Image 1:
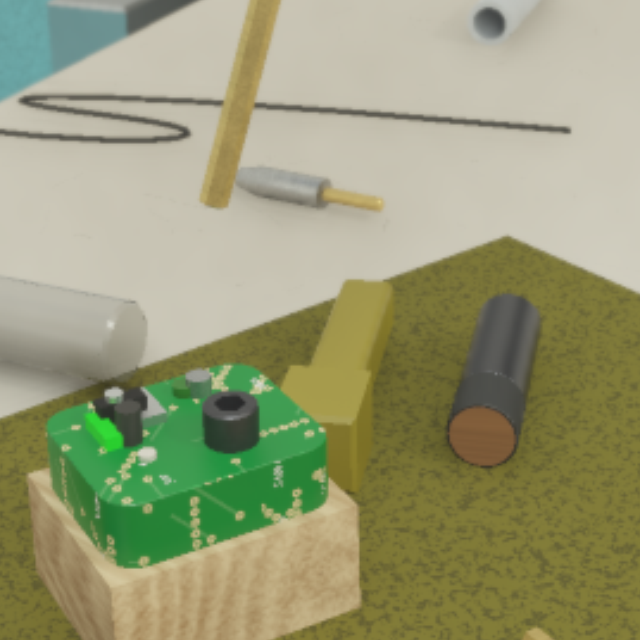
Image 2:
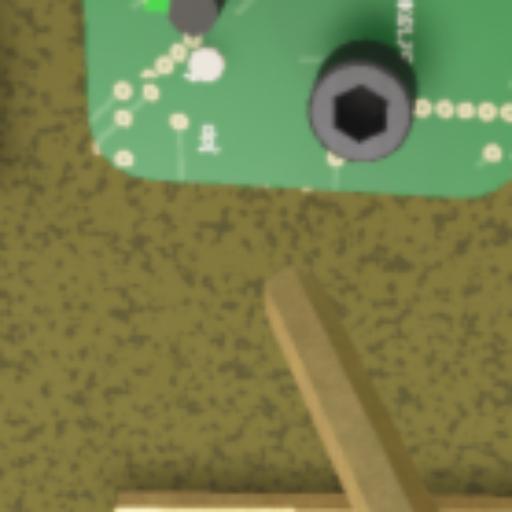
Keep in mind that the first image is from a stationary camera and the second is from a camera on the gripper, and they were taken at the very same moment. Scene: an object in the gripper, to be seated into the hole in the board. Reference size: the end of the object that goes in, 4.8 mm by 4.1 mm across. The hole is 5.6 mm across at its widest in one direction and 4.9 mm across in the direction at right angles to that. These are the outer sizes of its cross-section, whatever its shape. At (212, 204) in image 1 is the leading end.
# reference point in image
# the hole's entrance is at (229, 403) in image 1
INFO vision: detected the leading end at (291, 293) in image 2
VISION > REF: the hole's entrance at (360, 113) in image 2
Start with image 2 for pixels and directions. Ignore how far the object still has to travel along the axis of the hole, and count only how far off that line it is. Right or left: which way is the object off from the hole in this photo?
It's off to the left.
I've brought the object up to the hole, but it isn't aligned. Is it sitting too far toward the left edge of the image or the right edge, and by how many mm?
The left edge, 1 mm
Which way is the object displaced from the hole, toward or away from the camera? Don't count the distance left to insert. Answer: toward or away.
away
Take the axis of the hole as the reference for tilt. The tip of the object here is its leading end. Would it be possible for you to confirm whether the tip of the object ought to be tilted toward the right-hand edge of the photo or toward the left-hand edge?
It ought to be tilted toward the right-hand edge.
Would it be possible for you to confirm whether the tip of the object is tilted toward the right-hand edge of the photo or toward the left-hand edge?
It is tilted toward the left-hand edge.
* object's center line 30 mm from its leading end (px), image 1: (259, 22)
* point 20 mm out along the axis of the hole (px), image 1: (224, 294)
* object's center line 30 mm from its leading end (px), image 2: (387, 494)
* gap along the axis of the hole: 37 mm
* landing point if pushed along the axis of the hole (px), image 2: (338, 129)
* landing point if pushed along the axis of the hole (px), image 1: (224, 410)
